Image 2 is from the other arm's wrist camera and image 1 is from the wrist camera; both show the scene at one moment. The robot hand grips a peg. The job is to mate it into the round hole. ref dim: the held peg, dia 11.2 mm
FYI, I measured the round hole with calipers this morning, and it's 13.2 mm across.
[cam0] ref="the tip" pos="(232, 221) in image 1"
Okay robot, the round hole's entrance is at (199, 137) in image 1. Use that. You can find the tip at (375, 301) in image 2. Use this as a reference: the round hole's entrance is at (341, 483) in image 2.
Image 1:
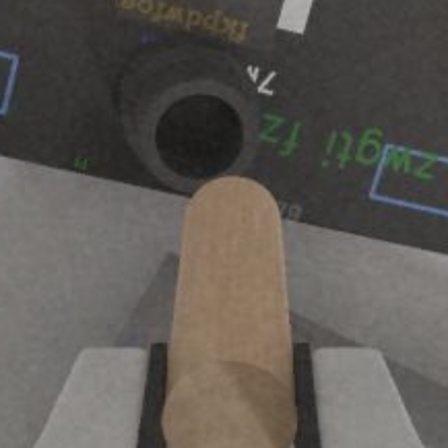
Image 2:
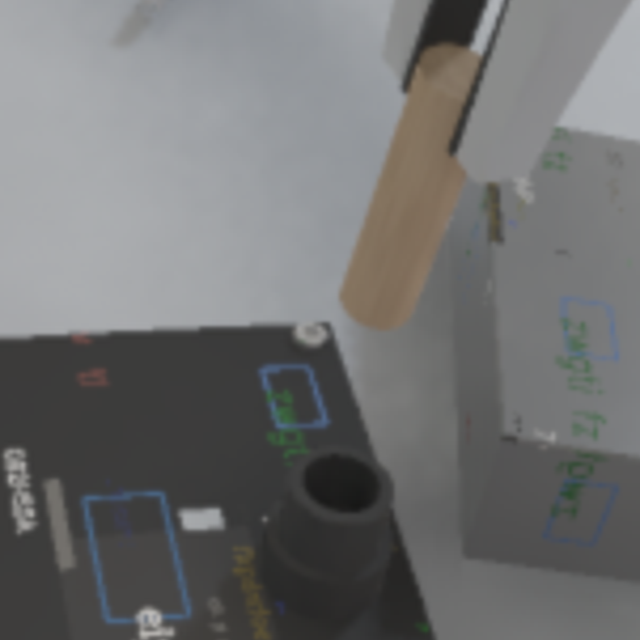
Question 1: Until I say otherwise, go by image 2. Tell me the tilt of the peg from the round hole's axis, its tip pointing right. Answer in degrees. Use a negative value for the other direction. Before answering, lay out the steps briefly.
Tip at (375, 301)
30 mm back along its center line: (430, 155)
If it were straight, that would be at (414, 139)
The difference has a component of 19.1 px right
At about 7.39 px/mm, that's 19.1 / 7.39 = 2.6 mm
Its tail end leans asin(2.6 / 30) = 5° that way, so its tip points left
Answer: -5

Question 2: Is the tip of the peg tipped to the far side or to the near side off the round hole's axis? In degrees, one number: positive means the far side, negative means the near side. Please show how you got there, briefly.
Tip at (375, 301)
30 mm back along its center line: (430, 155)
If it were straight, that would be at (414, 139)
The difference has a component of 11.3 px to the near side
At about 4.07 px/mm, that's 11.3 / 4.07 = 2.8 mm
Its tail end leans asin(2.8 / 30) = 5° that way, so its tip points to the far side
Answer: 5

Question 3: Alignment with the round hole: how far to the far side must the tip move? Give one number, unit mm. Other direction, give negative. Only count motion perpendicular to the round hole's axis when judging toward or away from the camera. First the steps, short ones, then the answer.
Image 2: tip at (375, 301), round hole at (341, 483)
Image 1: tip at (232, 221), round hole at (199, 137)
Let g be the gap along the axis, d the offset away from image 2's camera, and s the offset to the right in image 2
s ≈ -1.5 mm
In image 2 it looks 27.5 mm out along the axis: 0.7 g + 0.71 d = 27.5
In image 1 it looks 0.5 mm across the axis (right is positive): 0.56 d - 0.83 s = 0.5
Solving: g = 40.6 mm, d = -1.3 mm
Answer: 1.3

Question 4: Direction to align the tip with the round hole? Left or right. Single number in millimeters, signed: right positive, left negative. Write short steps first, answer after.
Tip at (375, 301), round hole at (341, 483)
Gap along the axis ≈ 40.5 mm
Pushed straight in, it lands at (331, 486)
Its miss has a component of 9.1 px left
Scale that way ≈ 6.08 px/mm
Offset = 9.1 / 6.08 = 1.5 mm
Answer: 1.5
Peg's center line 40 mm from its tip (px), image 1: (230, 390)
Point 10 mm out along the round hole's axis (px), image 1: (206, 157)
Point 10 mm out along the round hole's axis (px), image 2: (352, 441)
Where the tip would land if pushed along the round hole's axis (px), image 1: (199, 124)
